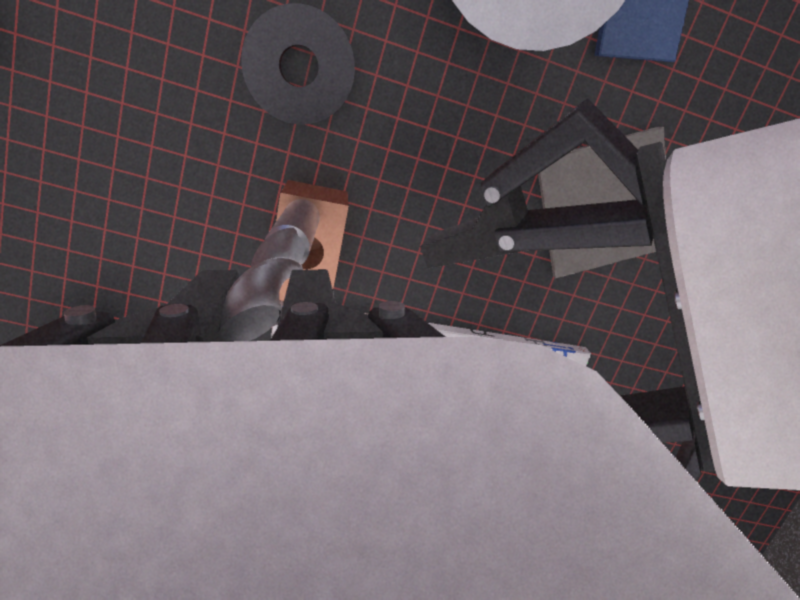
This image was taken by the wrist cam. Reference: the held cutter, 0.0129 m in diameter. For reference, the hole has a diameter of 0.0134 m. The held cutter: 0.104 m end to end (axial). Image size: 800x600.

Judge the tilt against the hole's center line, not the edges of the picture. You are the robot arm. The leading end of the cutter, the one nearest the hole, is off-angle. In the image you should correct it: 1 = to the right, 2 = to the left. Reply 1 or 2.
2
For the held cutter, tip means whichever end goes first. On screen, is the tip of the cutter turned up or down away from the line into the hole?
down
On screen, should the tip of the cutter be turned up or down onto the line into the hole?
up
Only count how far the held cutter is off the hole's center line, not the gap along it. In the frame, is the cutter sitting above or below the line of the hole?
Above
